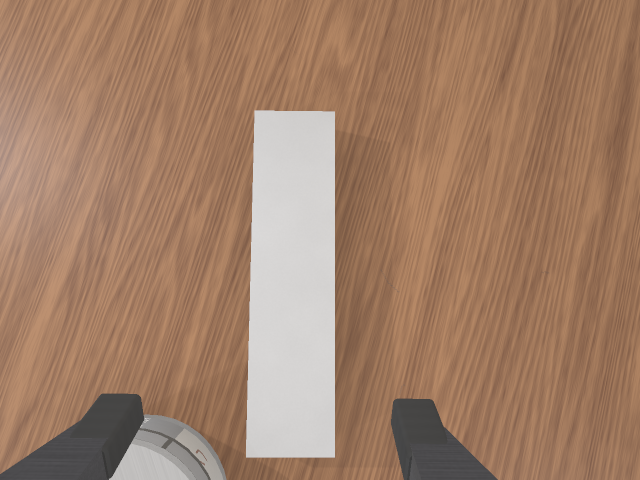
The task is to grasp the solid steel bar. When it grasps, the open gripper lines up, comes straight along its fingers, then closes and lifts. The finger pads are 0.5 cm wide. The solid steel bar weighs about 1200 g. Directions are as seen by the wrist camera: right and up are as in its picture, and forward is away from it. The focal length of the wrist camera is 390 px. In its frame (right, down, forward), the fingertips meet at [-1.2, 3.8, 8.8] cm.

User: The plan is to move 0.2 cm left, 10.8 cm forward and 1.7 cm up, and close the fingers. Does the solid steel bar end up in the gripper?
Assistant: Yes

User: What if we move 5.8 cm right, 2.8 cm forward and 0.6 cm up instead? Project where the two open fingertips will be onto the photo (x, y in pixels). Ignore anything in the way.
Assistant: [380, 348] and [568, 351]

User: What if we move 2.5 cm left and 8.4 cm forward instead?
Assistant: [173, 325] and [300, 328]

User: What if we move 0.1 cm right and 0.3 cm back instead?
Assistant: [141, 413] and [398, 417]
